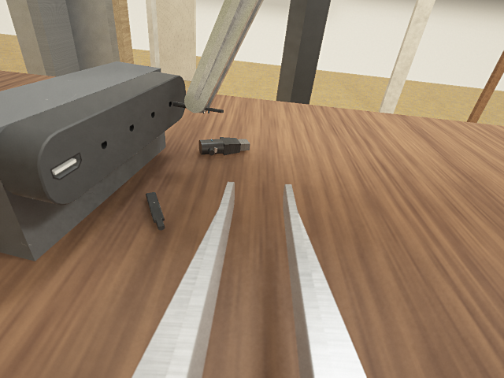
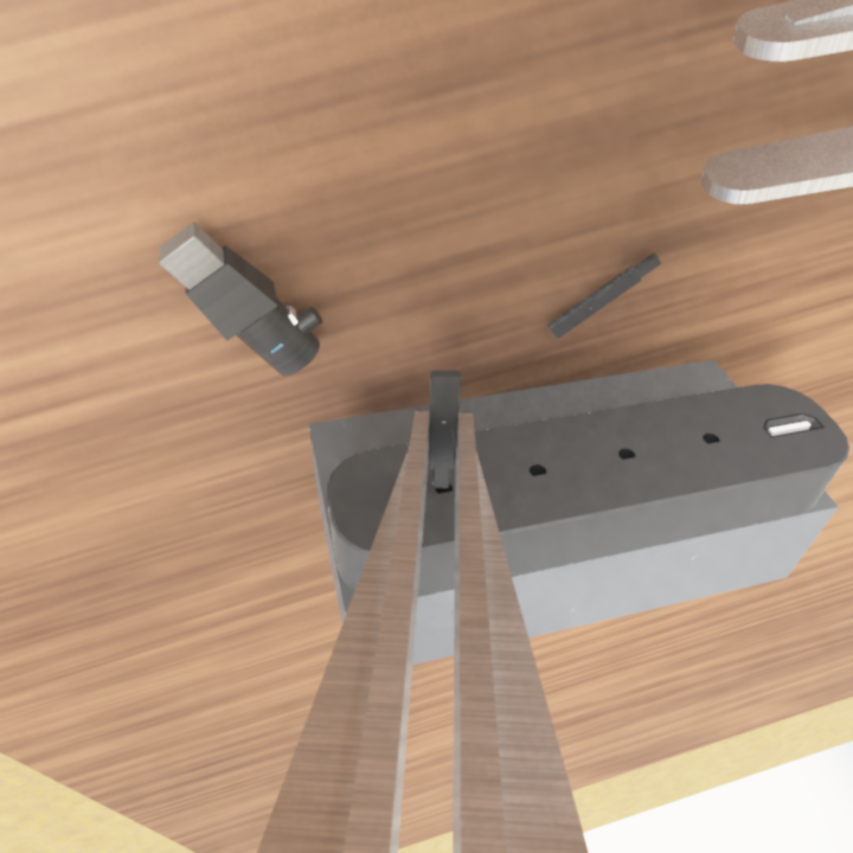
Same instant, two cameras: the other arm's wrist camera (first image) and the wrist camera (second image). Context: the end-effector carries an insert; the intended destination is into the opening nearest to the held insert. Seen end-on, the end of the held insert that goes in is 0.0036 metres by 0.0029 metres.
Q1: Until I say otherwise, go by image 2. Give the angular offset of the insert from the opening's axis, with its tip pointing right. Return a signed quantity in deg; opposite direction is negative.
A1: 1
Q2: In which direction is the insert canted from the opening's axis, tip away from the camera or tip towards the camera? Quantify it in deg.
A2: 0°
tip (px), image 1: (173, 103)
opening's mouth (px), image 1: (170, 103)
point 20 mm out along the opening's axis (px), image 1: (199, 108)
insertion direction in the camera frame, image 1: [-0.97, -0.20, 0.12]
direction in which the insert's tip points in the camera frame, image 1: [-0.98, -0.19, 0.11]
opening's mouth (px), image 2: (443, 488)
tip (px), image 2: (440, 484)
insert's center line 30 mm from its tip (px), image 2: (445, 384)
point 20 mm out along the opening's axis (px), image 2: (448, 426)
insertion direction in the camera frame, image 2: [-0.03, 0.70, 0.71]
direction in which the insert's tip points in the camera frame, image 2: [-0.01, 0.70, 0.72]
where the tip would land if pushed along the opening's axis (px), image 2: (440, 490)
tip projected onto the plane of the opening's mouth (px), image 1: (170, 102)
